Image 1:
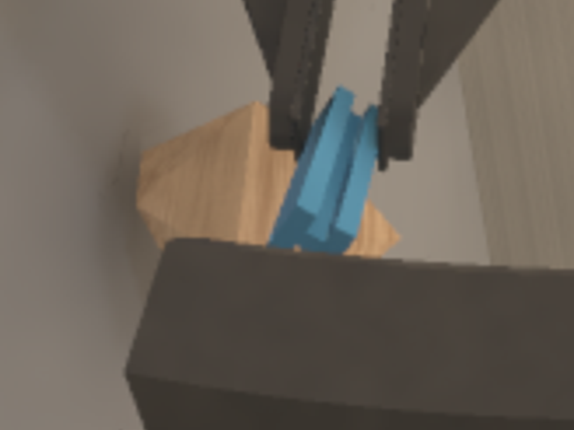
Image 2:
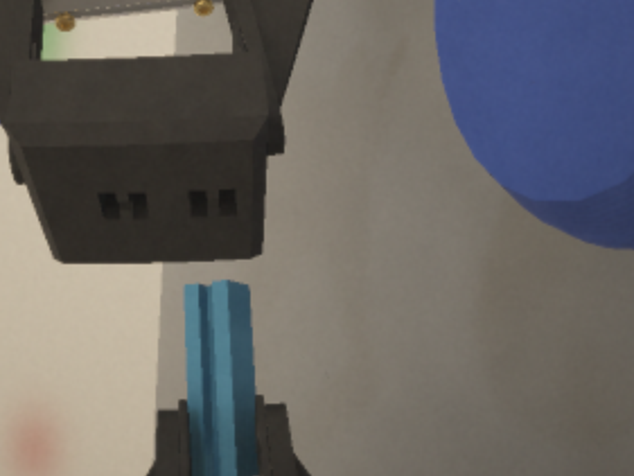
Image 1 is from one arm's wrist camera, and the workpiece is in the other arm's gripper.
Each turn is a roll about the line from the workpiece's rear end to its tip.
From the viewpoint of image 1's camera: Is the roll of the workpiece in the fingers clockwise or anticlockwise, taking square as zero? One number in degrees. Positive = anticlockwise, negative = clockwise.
-29

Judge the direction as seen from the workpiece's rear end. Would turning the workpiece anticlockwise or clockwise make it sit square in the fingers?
clockwise

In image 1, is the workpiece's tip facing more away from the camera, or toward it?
toward

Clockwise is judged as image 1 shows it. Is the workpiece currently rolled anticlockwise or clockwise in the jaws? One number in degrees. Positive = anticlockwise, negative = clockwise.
-29
